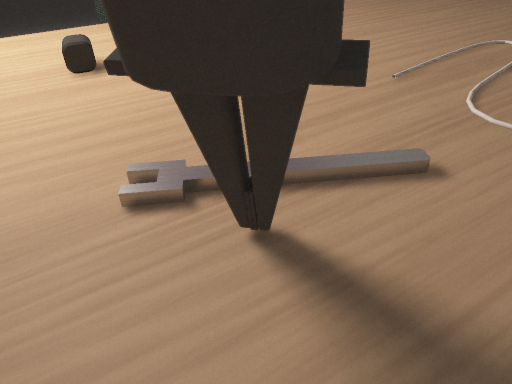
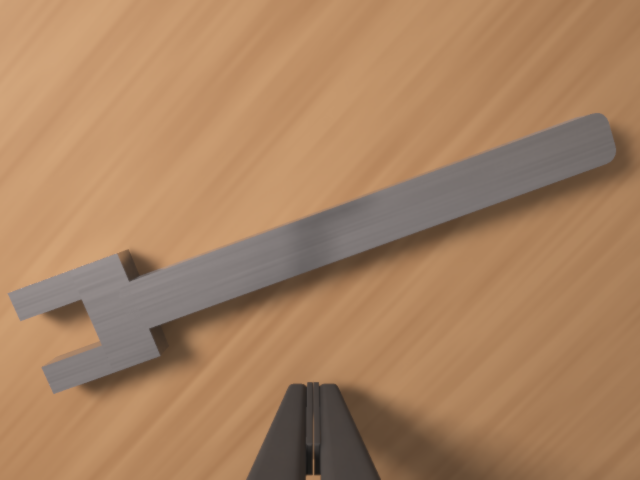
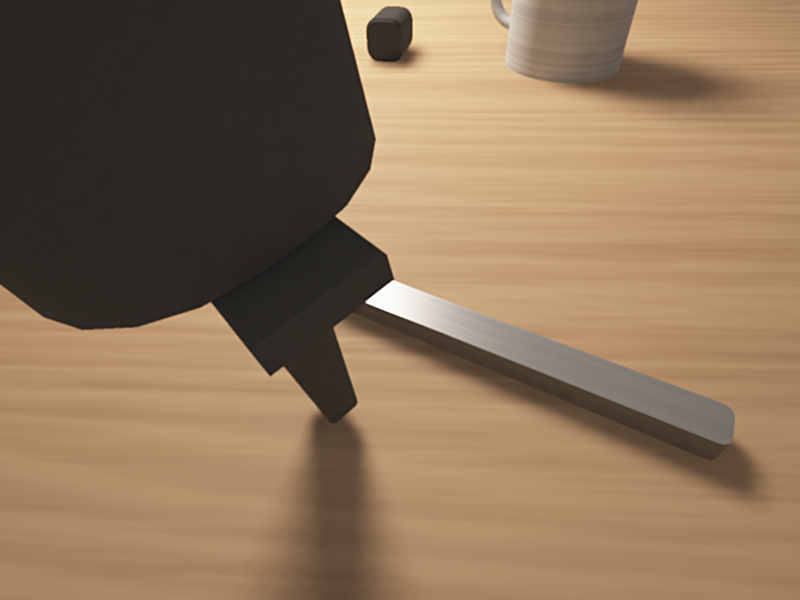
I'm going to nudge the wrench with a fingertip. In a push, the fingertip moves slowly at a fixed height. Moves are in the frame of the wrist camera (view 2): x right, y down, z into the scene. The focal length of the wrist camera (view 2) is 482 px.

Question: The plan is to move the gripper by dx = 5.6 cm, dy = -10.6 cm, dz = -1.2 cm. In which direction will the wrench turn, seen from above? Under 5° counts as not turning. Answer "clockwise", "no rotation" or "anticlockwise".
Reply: anticlockwise

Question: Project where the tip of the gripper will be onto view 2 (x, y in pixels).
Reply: (506, 46)

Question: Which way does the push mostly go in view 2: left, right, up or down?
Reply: up

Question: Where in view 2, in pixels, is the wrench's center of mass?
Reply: (289, 248)
